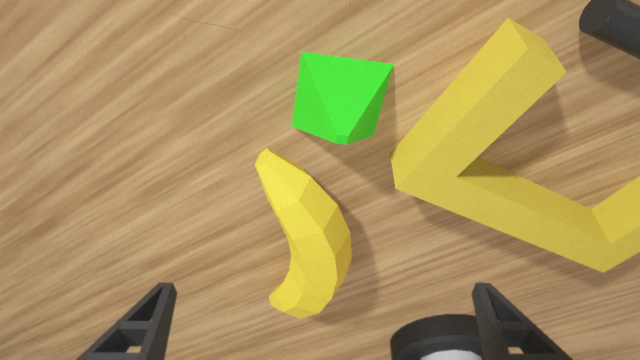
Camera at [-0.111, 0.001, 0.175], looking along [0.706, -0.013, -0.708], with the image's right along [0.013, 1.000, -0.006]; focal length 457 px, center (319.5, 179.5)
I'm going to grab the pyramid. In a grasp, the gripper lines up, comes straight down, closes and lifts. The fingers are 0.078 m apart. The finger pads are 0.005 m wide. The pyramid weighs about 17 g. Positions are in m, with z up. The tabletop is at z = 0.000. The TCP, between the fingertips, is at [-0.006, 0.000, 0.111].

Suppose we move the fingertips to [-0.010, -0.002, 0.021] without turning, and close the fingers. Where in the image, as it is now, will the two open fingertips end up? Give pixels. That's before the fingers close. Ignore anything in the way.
[219, 84] and [417, 83]

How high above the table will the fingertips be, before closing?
0.021 m

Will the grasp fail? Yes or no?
Yes

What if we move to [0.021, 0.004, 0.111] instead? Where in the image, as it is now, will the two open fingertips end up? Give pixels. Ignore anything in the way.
[209, 335] and [466, 336]
